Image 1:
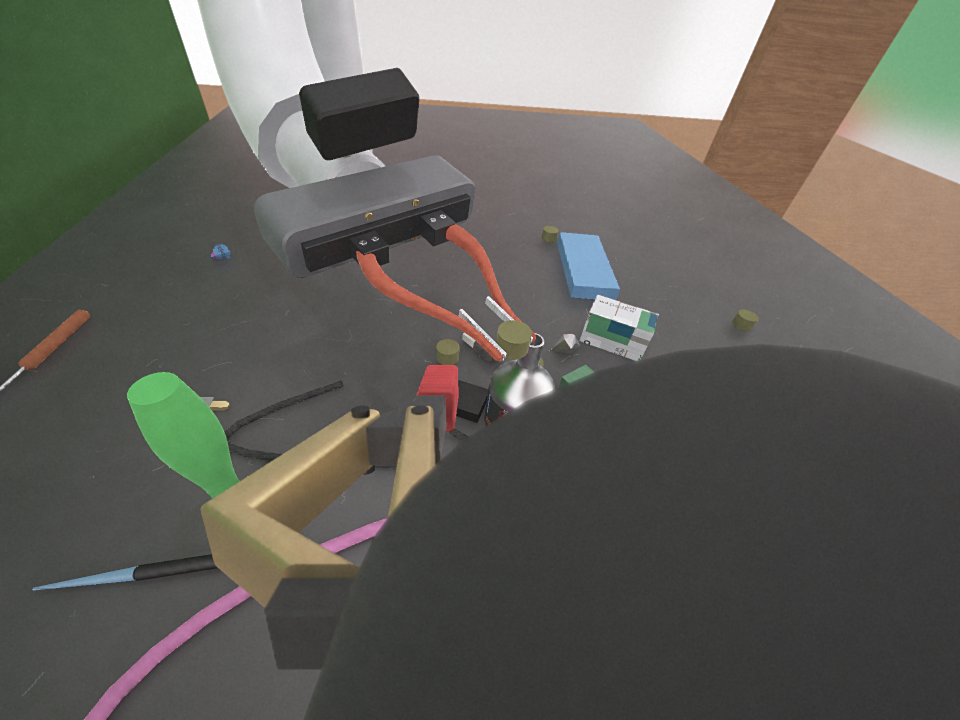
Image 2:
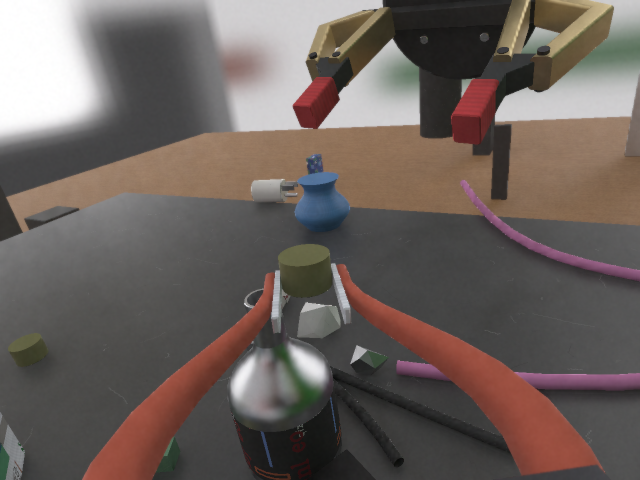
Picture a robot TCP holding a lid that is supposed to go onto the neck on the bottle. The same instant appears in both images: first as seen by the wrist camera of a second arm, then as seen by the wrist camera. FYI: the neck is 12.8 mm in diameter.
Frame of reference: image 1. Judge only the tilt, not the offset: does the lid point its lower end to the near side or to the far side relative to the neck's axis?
Far side
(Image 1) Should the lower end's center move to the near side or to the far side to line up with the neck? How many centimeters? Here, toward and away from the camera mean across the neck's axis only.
Far side, 1.34 cm
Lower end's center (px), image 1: [511, 347]
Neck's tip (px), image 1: [533, 339]
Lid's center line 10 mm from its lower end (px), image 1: [514, 334]
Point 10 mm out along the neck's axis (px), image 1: [536, 326]
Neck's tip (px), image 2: [261, 297]
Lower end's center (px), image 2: [307, 285]
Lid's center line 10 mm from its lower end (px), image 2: [304, 259]
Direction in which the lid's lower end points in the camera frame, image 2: [0.10, 0.92, 0.38]
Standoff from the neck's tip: 0.24 cm
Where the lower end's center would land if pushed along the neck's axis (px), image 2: [308, 290]
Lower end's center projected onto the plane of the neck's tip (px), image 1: [511, 350]
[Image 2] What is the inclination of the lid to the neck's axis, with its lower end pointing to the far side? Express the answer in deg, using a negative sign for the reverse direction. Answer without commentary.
-2
